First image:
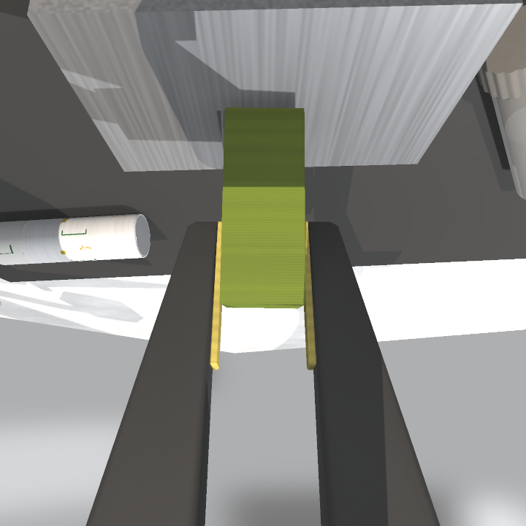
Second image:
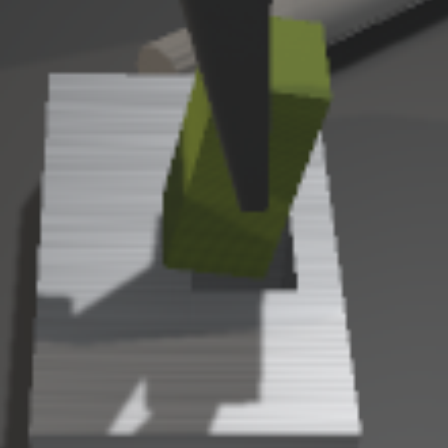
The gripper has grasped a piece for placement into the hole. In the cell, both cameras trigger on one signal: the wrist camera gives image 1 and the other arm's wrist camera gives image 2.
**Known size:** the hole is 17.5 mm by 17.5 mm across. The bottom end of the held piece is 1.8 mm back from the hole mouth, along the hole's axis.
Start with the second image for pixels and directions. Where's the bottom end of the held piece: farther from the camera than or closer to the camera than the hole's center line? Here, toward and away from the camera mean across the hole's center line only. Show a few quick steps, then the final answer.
The second image: leading end at (212, 235), hole at (241, 251)
The first image: leading end at (264, 126), hole at (256, 133)
Let g be the gap along the axis, d the offset away from the second image's camera, and s the offset to the right in the second image
s ≈ -5.1 mm
In the second image it looks 2.2 mm out along the axis: 0.68 g + 0.73 d + 0.01 s = 2.2
In the first image it looks 2.0 mm across the axis (right is positive): 0.99 d - 0.11 s = 2.0
Solving: g = 1.7 mm, d = 1.5 mm
Answer: farther
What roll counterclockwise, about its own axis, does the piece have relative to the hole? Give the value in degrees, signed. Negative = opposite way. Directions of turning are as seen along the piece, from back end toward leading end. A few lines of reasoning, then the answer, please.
Across its leading end, its midline runs from (163, 229) to (261, 241)
Matched to the hole, that would run from (163, 229) to (261, 241)
So it's rolled about 0°
Answer: 0
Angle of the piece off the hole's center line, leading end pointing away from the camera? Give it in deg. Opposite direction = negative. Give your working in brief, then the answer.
If it were straight, the piece would be seen about 44° from end-on
It's seen about 43° from end-on
Its back end leans 44 - 43 = 1° closer to the camera, so its leading end points farther from the camera
Answer: 1
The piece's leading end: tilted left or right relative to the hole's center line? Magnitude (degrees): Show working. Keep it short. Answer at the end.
Leading end at (212, 235)
30 mm back along its center line: (254, 107)
If it were straight, that would be at (223, 100)
The difference has a component of 31.6 px right
At about 6.53 px/mm, that's 31.6 / 6.53 = 4.8 mm
Its back end leans asin(4.8 / 30) = 9° that way, so its leading end points left
Answer: 9 degrees left
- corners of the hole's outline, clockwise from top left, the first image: (216, 110), (294, 108), (289, 152), (223, 154)
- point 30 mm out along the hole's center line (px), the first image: (259, 248)
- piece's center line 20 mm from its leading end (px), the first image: (263, 210)
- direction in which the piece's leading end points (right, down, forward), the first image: [0.01, -0.99, 0.16]
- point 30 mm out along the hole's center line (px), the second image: (255, 118)
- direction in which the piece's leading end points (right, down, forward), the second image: [-0.21, 0.67, 0.72]
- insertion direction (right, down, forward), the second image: [-0.05, 0.70, 0.71]
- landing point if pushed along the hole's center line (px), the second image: (212, 242)
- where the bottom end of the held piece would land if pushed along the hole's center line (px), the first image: (264, 120)
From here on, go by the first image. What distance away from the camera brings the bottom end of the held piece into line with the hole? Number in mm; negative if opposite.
4.9
